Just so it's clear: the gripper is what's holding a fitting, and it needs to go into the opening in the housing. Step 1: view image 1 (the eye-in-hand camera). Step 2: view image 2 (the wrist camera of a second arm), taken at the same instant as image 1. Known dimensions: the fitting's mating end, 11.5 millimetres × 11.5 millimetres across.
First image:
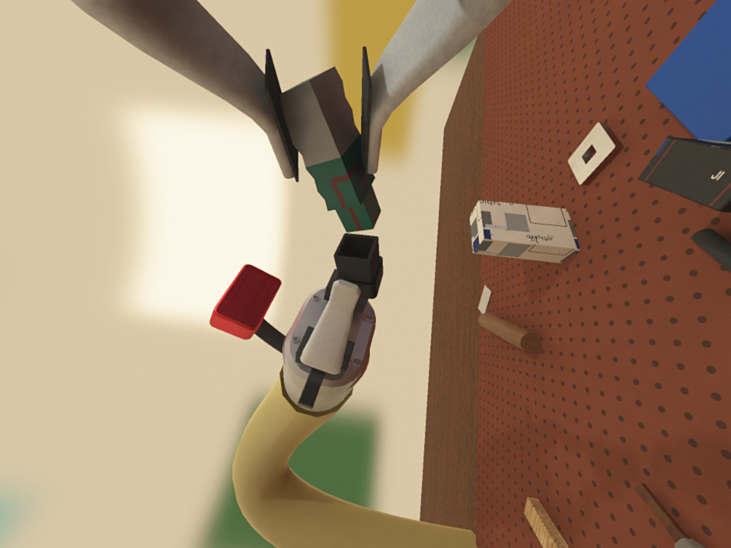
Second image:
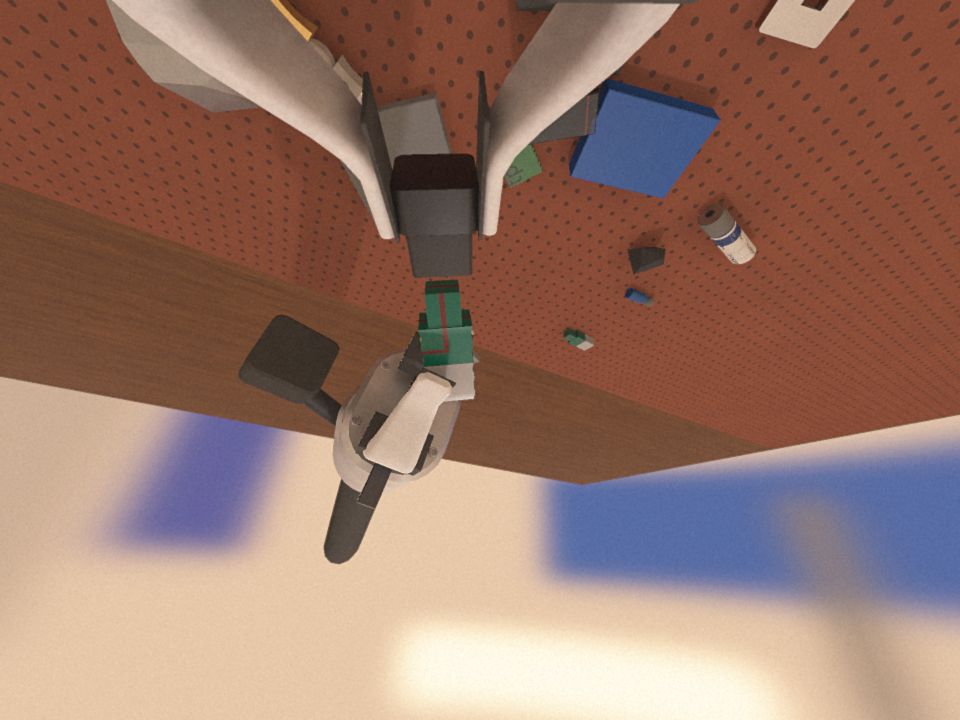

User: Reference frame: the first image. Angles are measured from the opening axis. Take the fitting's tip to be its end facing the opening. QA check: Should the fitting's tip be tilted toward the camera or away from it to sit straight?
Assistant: The tip should be tilted 6° away from the camera.
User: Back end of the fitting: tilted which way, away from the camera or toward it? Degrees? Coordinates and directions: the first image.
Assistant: Away from the camera, 6°
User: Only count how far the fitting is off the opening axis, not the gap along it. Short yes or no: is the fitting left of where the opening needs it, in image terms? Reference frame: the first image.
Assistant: No
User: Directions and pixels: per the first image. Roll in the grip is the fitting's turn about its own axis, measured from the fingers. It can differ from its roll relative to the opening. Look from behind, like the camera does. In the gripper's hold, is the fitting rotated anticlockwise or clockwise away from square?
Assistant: It's rotated clockwise by 24 degrees.
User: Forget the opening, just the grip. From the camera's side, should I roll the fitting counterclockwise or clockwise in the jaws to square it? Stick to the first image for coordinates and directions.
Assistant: counterclockwise
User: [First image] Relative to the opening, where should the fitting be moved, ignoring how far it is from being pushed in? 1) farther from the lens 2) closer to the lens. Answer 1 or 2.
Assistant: 1
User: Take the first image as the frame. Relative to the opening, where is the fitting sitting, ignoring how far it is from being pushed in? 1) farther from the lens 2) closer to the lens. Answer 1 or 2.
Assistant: 2
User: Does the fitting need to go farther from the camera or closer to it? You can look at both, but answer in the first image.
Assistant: Farther from the camera, by 3 mm.
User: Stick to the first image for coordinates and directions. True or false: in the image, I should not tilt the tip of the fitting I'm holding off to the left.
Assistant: False
